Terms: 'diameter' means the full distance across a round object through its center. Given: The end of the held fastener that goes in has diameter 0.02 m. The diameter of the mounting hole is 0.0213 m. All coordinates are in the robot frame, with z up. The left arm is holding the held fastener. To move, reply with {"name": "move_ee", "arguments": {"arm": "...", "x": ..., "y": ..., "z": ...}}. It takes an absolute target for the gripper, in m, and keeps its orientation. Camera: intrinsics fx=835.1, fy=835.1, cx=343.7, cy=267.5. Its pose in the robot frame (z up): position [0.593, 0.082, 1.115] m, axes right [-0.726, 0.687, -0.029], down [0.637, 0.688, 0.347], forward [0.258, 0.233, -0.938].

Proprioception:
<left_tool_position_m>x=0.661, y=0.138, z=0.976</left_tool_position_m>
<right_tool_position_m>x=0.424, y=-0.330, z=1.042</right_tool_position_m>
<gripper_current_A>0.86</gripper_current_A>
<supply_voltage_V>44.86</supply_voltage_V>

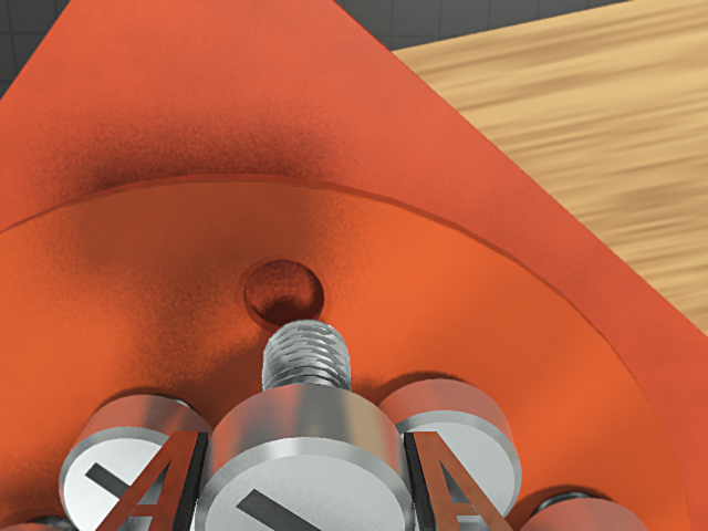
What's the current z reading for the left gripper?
0.976 m
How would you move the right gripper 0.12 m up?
{"name": "move_ee", "arguments": {"arm": "right", "x": 0.424, "y": -0.330, "z": 1.162}}
